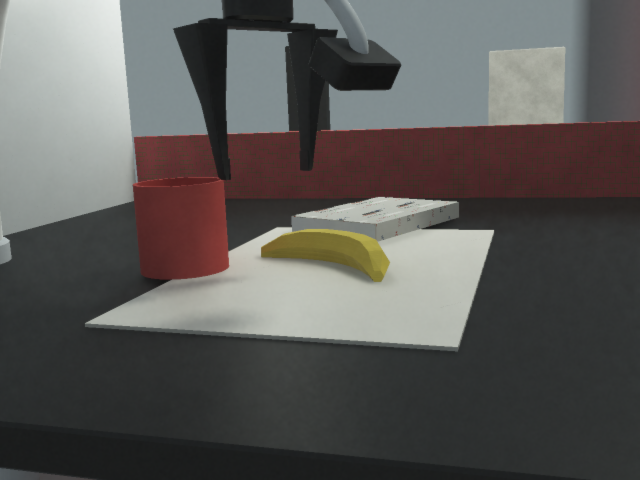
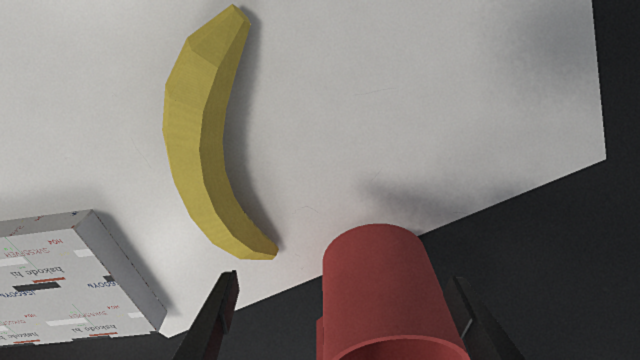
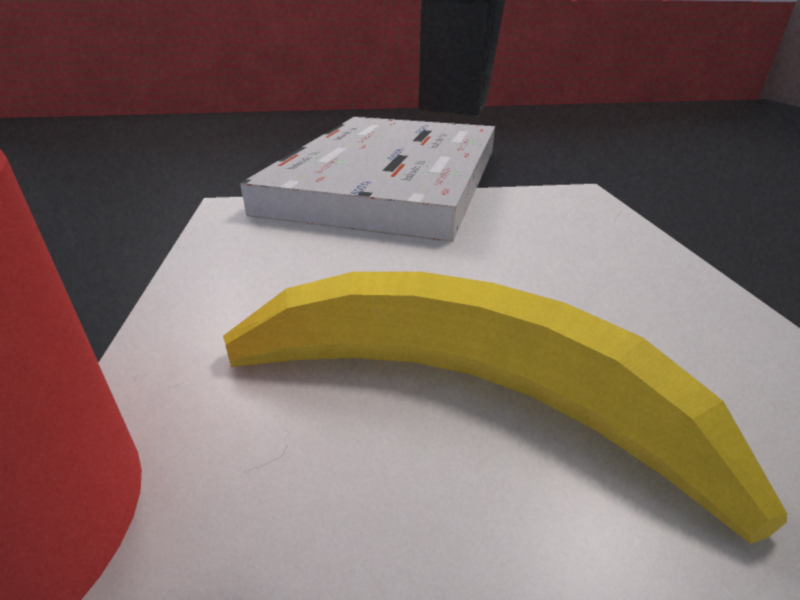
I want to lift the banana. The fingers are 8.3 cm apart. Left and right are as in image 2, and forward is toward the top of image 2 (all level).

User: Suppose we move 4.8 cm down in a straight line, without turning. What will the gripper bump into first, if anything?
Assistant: Nothing
